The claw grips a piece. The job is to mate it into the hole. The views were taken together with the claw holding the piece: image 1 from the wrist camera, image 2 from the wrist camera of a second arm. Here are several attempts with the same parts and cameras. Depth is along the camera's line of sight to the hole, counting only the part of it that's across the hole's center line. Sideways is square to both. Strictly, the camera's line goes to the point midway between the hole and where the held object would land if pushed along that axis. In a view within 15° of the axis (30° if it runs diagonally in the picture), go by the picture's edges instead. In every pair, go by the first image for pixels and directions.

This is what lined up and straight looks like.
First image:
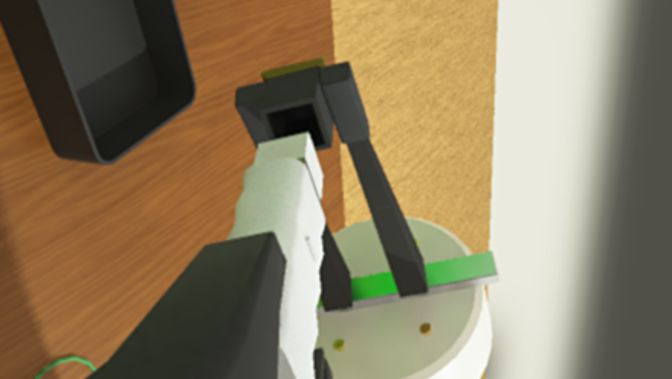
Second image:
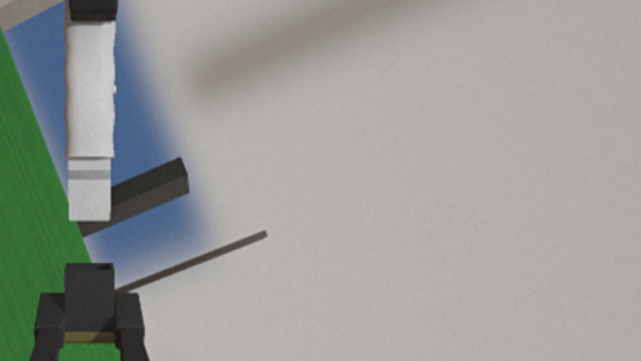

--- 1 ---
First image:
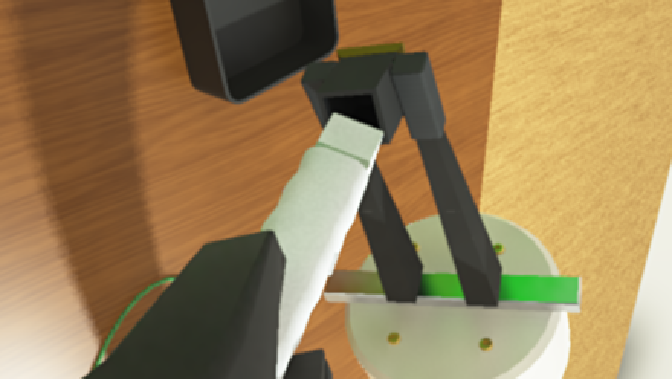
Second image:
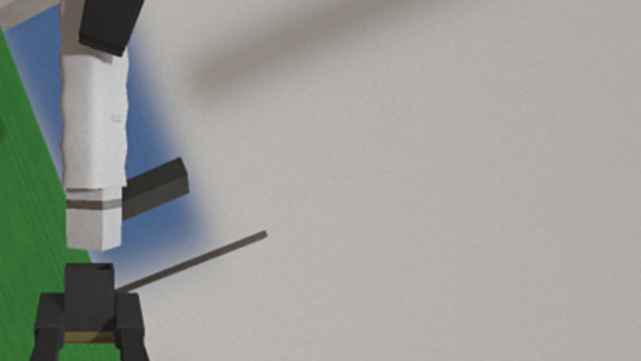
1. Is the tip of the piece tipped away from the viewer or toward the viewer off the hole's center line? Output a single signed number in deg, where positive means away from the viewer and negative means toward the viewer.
-2
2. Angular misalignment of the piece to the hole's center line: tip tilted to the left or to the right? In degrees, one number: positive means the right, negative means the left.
-1
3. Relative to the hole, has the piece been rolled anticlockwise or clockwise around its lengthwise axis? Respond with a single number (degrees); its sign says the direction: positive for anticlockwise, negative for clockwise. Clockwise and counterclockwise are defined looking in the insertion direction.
-29
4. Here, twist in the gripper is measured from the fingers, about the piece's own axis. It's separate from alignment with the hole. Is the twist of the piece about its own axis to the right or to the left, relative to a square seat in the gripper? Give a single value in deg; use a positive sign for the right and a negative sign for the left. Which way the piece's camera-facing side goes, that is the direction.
30
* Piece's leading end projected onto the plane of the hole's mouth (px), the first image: (361, 127)

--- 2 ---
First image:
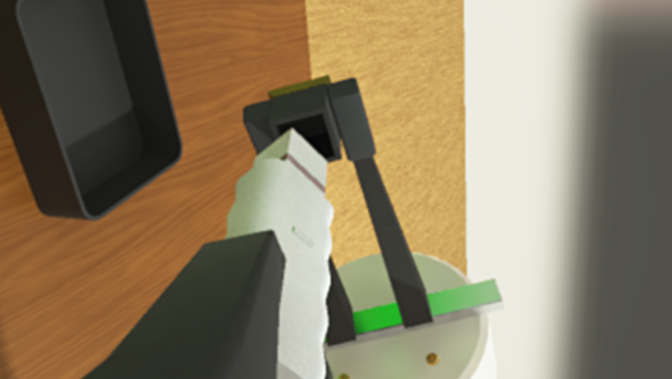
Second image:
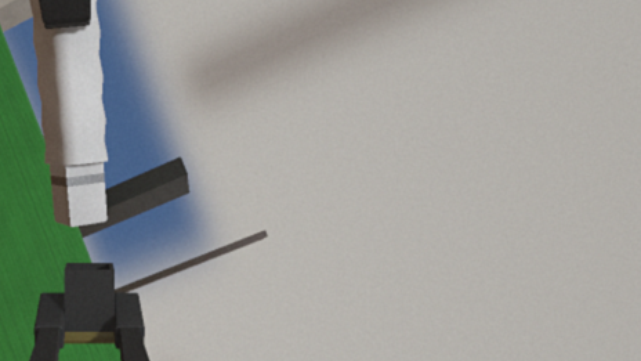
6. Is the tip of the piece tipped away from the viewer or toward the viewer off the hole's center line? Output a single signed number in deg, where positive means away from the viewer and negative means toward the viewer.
-7
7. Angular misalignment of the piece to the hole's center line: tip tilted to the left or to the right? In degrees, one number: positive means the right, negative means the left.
2
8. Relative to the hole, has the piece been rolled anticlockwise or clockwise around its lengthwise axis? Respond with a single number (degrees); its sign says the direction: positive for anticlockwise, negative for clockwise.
26
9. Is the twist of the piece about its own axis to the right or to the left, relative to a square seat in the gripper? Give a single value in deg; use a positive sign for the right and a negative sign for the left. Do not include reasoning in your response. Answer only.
-26
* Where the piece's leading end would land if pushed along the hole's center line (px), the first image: (293, 136)
